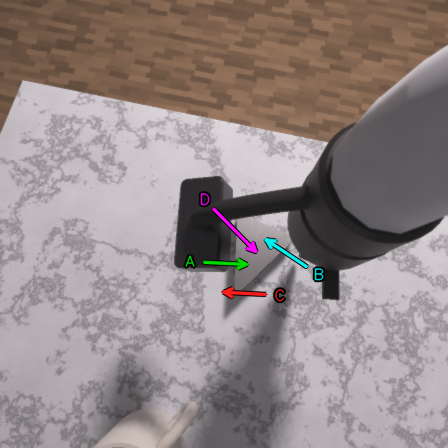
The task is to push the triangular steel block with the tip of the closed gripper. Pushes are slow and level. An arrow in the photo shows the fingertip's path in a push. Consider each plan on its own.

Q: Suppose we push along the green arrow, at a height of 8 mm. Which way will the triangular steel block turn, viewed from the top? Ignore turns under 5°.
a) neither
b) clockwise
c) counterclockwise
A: c

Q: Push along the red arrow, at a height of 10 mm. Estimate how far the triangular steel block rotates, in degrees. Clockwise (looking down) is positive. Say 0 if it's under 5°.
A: 18
